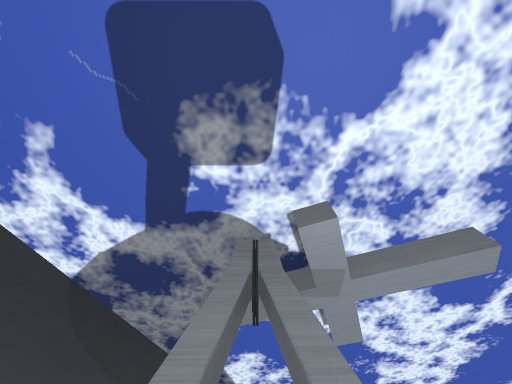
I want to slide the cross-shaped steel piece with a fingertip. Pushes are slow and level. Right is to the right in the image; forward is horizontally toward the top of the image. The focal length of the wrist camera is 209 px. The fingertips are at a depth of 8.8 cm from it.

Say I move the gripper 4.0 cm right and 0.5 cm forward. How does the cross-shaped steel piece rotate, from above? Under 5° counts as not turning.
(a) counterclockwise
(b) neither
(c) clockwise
c

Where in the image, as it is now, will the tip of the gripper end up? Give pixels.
[354, 241]

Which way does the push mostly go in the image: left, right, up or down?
right

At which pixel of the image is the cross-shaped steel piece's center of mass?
[331, 283]

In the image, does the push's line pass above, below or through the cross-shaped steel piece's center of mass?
Above it
